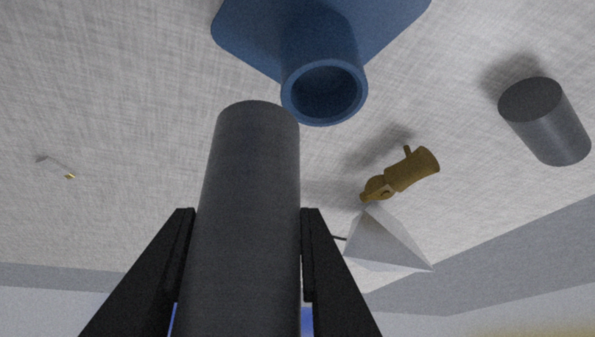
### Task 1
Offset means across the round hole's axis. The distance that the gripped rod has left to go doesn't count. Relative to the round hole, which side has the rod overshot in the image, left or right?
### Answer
Left
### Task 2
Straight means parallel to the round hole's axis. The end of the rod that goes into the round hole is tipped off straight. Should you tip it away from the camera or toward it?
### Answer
away
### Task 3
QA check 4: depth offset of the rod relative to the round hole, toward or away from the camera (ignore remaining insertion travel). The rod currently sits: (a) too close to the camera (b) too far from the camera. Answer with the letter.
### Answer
a
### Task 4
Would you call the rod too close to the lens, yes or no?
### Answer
Yes
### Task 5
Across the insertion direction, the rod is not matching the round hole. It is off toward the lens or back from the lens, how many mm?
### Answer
Toward the lens, 12.0 mm.
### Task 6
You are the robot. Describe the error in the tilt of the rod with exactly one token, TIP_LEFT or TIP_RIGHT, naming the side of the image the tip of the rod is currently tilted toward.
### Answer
TIP_RIGHT
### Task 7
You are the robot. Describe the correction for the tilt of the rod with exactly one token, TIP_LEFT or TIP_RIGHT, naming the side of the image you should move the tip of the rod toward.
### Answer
TIP_LEFT
